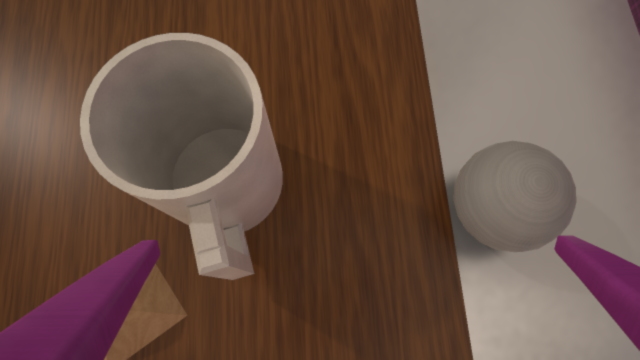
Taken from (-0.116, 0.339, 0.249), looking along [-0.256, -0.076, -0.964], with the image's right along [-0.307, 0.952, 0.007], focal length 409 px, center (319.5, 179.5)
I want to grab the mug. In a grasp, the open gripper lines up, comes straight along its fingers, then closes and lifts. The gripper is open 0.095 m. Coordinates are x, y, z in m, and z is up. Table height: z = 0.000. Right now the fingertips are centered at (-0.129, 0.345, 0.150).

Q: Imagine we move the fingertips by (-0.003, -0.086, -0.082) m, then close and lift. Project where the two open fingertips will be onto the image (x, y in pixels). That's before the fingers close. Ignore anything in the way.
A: (52, 202) and (264, 199)

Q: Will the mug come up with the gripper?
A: Yes.

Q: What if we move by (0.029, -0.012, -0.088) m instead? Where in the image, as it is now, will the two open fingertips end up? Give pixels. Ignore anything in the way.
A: (181, 324) and (402, 321)

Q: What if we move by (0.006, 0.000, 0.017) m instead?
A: (112, 268) and (600, 262)

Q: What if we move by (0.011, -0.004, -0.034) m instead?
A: (174, 288) and (476, 284)
